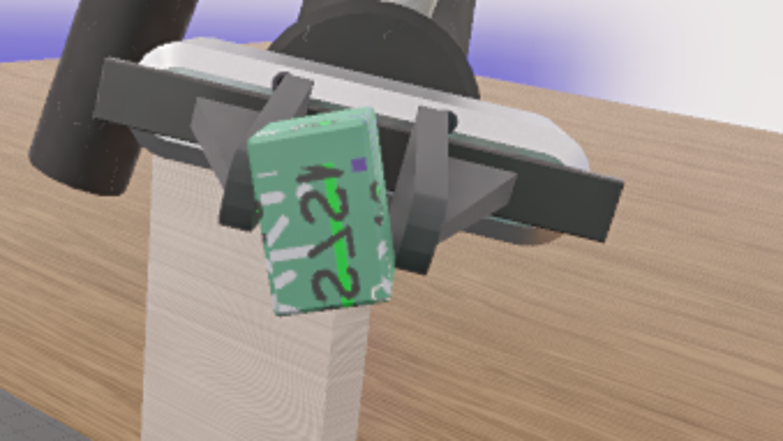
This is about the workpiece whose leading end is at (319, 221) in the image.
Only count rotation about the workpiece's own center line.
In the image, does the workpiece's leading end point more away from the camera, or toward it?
Toward
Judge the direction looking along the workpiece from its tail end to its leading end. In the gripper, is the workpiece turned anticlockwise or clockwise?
Clockwise
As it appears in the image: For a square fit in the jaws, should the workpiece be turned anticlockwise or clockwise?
Clockwise
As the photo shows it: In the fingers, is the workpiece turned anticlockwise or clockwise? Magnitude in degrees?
Anticlockwise, 23°
